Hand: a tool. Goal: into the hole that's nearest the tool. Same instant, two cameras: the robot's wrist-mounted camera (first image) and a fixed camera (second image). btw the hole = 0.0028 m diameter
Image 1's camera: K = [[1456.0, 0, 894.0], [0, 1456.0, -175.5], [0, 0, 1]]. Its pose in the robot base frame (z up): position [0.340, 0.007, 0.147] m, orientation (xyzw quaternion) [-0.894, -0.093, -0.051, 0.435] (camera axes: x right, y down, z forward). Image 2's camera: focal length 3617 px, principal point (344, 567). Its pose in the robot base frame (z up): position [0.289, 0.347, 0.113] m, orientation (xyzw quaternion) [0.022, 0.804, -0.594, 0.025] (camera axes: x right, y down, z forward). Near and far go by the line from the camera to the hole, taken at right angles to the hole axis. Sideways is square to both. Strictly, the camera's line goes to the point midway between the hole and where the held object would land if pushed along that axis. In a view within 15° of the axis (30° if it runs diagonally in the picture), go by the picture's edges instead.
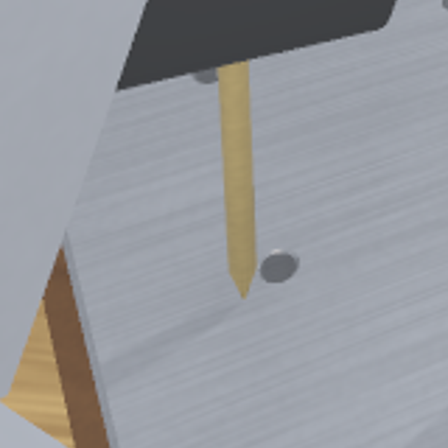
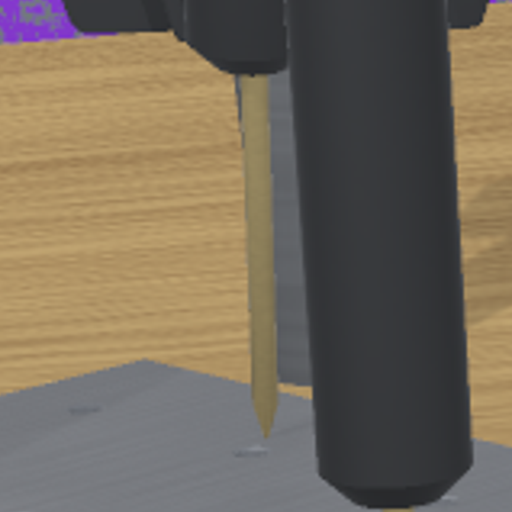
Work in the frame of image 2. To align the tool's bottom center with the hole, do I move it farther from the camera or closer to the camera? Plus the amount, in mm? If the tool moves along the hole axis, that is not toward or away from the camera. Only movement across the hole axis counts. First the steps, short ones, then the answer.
Image 2: bottom at (266, 437), hole at (251, 452)
Image 1: bottom at (244, 297), hole at (277, 265)
Let g be the gap along the axis, d the offset away from image 2's camera, and s the offset to the right in image 2
s ≈ 1.3 mm
In image 2 it looks 1.0 mm out along the axis: 0.97 g + 0.26 d = 1.0
In image 1 it looks -1.8 mm out along the axis: 0.58 g - 0.71 d + 0.4 s = -1.8
Solving: g = 0.1 mm, d = 3.4 mm
Answer: closer, 3.4 mm
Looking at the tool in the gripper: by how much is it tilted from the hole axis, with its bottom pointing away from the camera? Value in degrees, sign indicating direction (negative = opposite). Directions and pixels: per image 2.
13
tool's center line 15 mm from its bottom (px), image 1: (236, 144)
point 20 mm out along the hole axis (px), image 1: (253, 104)
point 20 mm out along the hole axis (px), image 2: (232, 202)
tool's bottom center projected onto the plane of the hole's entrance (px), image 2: (266, 440)
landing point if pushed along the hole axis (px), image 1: (244, 298)
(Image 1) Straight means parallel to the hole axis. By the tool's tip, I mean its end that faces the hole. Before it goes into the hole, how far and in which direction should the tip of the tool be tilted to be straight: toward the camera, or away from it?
13° away from the camera
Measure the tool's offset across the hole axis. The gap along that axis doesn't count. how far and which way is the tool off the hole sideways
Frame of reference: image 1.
2.8 mm left
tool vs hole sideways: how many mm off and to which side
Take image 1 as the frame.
2.8 mm, left
